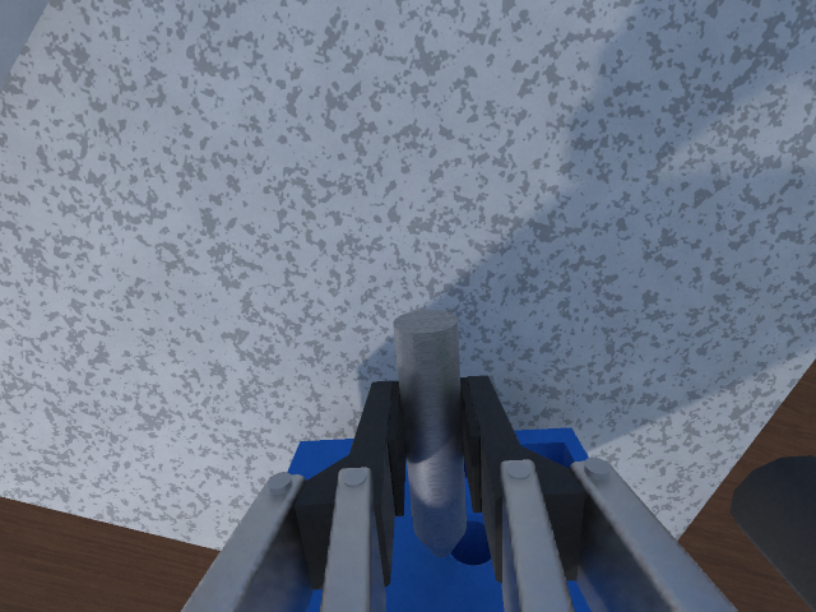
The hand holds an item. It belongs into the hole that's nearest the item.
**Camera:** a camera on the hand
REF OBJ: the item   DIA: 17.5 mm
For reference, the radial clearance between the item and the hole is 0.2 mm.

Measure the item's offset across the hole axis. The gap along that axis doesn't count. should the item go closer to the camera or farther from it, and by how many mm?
farther from the camera, 8 mm

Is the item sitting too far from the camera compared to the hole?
No

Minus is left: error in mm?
-10 mm

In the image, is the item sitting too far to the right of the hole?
No

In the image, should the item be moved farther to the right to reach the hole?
Yes
